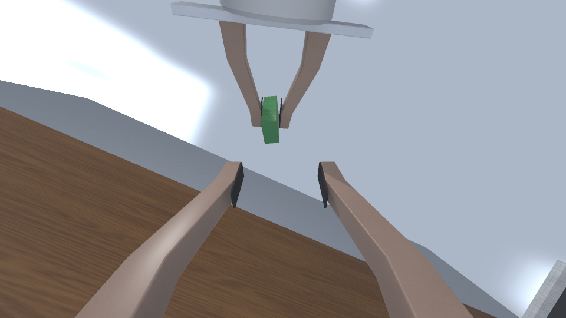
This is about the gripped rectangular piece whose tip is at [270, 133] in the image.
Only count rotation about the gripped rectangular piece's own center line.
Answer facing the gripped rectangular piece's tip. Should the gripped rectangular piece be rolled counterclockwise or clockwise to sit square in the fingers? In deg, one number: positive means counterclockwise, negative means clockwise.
-10
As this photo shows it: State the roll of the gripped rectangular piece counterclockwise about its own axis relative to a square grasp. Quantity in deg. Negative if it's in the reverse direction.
10
